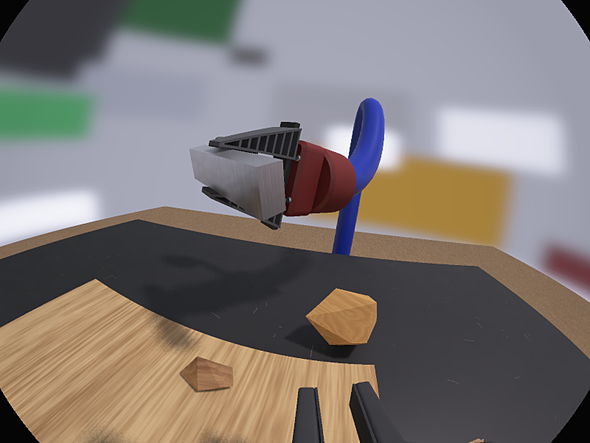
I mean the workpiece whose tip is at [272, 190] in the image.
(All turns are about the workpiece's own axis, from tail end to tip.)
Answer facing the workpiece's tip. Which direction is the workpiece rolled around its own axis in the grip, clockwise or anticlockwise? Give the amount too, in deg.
anticlockwise, 20°

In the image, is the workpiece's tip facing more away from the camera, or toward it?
toward

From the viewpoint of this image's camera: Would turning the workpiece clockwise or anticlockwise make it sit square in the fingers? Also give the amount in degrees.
clockwise, 20°

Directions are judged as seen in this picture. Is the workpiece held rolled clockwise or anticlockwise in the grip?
anticlockwise
